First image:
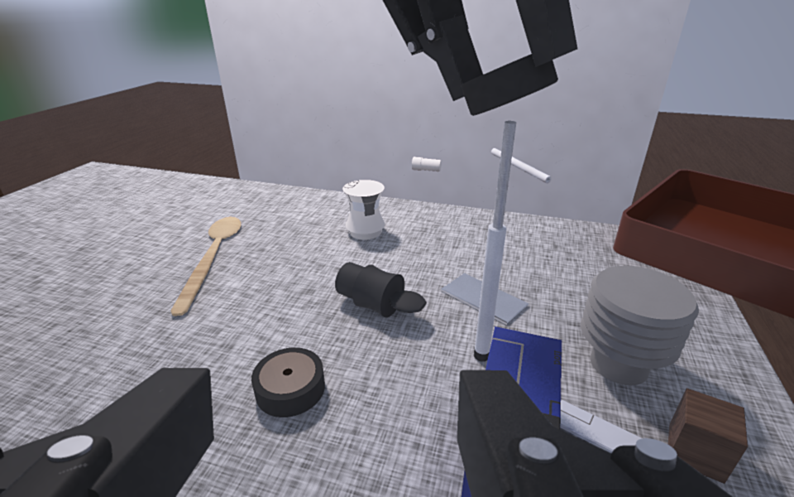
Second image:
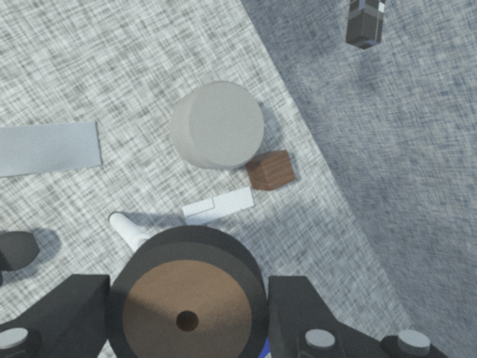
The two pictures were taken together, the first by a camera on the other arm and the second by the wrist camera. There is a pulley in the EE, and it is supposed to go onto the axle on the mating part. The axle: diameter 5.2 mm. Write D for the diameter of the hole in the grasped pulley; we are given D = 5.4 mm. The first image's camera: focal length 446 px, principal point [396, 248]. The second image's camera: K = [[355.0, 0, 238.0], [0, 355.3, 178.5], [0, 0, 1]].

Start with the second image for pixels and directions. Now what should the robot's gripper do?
Tilt the pulley's tail end 25° right and 8° up in the image, pivoting on its leading end. Shift the pulley 0.9 mm left and 1.1 mm up in the image. Then guide it straight on.
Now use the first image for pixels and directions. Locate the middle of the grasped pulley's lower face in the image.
[513, 99]
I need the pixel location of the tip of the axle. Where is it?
[510, 122]
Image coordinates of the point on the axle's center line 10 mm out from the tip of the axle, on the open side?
[513, 99]
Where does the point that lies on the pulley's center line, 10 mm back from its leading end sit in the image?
[506, 76]
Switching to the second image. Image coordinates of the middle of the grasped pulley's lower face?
[193, 292]
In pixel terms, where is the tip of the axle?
[179, 278]
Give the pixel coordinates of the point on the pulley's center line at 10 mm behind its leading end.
[189, 311]
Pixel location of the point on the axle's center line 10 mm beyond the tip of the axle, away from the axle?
[190, 288]
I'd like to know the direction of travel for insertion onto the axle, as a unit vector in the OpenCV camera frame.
[-0.44, -0.02, 0.90]
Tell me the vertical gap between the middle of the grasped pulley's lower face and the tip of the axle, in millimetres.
10.3
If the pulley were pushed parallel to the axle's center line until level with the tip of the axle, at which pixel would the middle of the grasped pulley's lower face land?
[182, 281]
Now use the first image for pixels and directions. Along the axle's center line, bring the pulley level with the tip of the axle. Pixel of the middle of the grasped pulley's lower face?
[510, 123]
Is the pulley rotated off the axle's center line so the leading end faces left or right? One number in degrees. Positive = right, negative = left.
25
